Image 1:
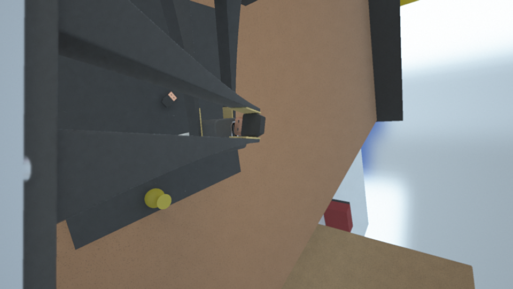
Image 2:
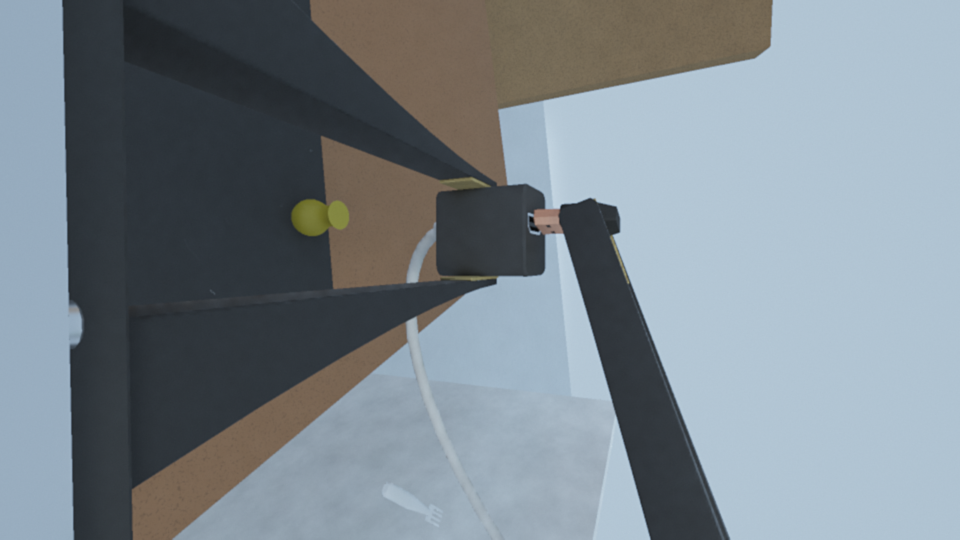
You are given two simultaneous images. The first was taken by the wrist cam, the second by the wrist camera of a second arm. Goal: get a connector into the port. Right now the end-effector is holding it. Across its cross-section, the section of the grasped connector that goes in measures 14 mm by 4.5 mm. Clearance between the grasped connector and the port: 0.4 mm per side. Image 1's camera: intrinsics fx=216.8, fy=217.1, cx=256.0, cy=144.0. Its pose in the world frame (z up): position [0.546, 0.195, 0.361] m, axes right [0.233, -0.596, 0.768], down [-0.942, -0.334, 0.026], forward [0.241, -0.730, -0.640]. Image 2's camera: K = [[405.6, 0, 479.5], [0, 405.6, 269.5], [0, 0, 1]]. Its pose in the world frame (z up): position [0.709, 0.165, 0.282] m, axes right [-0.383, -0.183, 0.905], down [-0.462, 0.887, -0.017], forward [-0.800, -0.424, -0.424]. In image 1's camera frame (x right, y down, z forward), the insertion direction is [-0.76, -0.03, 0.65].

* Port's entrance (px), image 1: (234, 131)
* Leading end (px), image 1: (236, 126)
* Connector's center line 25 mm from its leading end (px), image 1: (261, 125)
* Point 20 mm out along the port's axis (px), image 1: (253, 131)
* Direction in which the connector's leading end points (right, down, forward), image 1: [-0.76, -0.03, 0.65]
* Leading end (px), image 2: (539, 223)
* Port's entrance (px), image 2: (534, 224)
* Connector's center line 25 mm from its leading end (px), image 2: (614, 220)
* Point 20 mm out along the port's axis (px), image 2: (591, 222)
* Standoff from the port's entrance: 0.30 cm
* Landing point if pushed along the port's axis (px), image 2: (531, 224)
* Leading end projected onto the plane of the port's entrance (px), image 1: (233, 126)
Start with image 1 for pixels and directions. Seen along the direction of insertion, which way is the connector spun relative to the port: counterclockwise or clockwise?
It's spun clockwise.
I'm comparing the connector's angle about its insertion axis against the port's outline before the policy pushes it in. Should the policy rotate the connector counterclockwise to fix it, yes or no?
Yes.
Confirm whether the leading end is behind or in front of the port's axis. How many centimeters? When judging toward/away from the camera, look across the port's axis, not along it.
In front, 0.06 cm
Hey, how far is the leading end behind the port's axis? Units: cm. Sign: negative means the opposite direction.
-0.06
